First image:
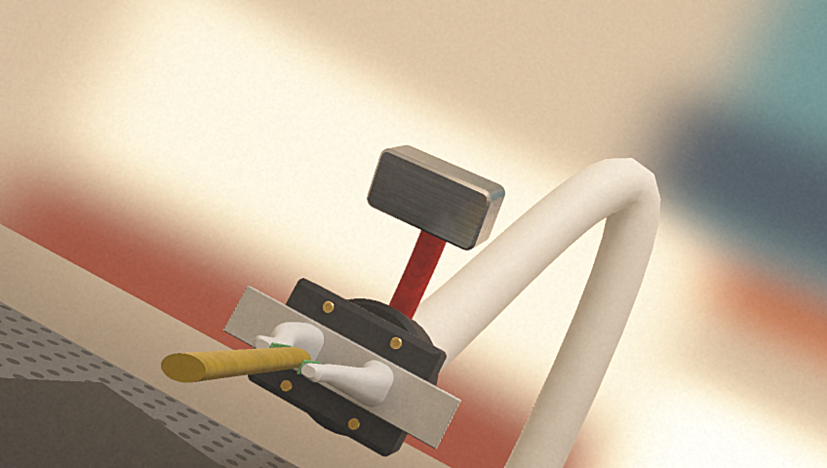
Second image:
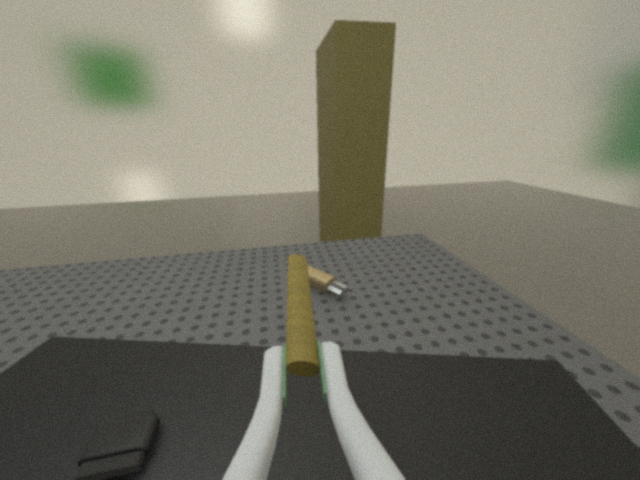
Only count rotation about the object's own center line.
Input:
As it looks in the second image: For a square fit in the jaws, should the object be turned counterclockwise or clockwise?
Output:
counterclockwise
